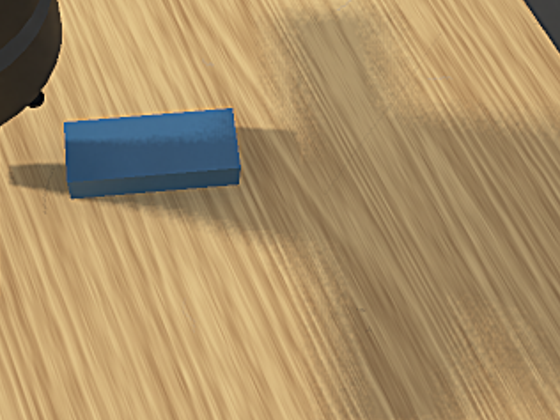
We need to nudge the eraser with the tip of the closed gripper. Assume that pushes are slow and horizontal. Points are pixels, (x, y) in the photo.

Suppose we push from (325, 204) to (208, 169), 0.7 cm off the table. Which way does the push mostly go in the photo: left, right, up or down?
left

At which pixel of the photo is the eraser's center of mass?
(151, 153)

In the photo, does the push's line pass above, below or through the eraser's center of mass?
Through it

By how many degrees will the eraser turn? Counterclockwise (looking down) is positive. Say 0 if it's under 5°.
0
